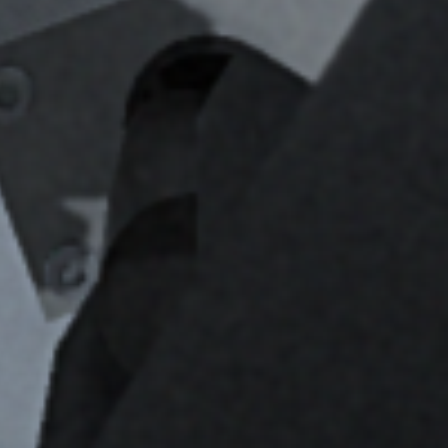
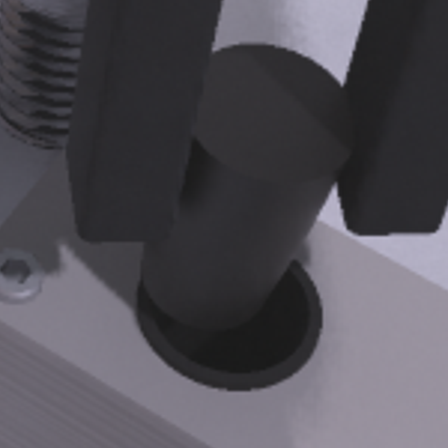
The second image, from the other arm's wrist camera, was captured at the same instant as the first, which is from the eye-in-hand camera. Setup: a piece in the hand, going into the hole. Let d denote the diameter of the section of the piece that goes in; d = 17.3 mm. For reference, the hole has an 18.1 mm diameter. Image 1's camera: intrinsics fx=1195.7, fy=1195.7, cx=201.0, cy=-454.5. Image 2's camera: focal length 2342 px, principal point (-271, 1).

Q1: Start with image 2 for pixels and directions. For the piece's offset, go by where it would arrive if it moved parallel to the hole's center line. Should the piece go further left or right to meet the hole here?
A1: right
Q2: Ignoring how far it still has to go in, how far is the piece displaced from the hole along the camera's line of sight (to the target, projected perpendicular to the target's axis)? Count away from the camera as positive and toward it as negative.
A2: +0.8 mm
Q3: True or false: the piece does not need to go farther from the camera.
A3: True
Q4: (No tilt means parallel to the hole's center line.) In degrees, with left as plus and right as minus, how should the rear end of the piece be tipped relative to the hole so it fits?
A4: +5°
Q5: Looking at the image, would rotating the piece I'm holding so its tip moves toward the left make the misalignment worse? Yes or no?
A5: Yes
